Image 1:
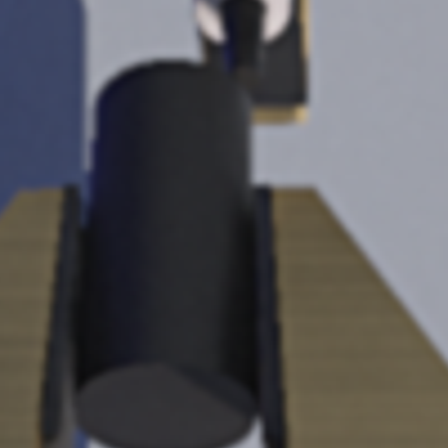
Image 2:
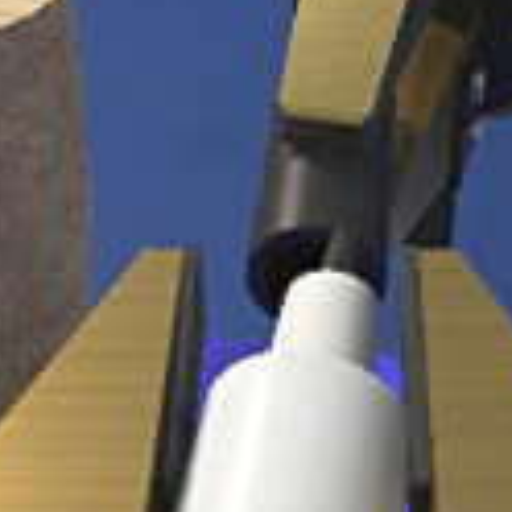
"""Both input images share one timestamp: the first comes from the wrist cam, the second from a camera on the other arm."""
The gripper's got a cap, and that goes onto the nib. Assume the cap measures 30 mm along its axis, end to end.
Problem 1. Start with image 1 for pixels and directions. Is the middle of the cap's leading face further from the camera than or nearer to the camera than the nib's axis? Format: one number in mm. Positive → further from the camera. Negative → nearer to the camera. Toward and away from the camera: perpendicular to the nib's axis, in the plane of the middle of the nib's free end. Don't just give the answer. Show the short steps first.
Image 1: leading end at (172, 110), nib at (245, 79)
Image 2: leading end at (315, 281), nib at (346, 239)
Let g be the gap along the axis, d the offset away from image 1's camera, and s the offset to the right in image 1
s ≈ -6.3 mm
In image 1 it looks 2.5 mm out along the axis: 0.68 g + 0.73 d + 0.03 s = 2.5
In image 2 it looks -2.1 mm across the axis (right is positive): -0.99 d - 0.14 s = -2.1
Solving: g = 0.7 mm, d = 3.0 mm
=> 3.0
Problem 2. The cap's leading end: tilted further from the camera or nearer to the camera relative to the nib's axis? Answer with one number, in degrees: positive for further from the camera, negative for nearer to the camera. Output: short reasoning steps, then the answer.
Leading end at (172, 110)
30 mm back along its center line: (165, 409)
If it were straight, that would be at (169, 393)
The difference has a component of 16.8 px further from the camera
At about 7.96 px/mm, that's 16.8 / 7.96 = 2.1 mm
Its rear end leans asin(2.1 / 30) = 4° that way, so its leading end points nearer to the camera
=> -4
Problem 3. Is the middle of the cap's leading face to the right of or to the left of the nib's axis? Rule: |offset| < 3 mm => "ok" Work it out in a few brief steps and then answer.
Leading end at (172, 110), nib at (245, 79)
Gap along the axis ≈ 0.6 mm
Pushed straight on, it lands at (172, 105)
Its miss has a component of 72.8 px to the left
Scale that way ≈ 11.53 px/mm
Offset = 72.8 / 11.53 = 6.3 mm
=> Left
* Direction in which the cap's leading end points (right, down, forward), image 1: [0.03, -0.75, 0.66]
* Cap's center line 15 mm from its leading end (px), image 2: (326, 187)
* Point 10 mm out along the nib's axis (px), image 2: (359, 174)
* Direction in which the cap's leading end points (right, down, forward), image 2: [-0.09, 0.61, -0.79]
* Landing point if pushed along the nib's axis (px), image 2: (314, 286)
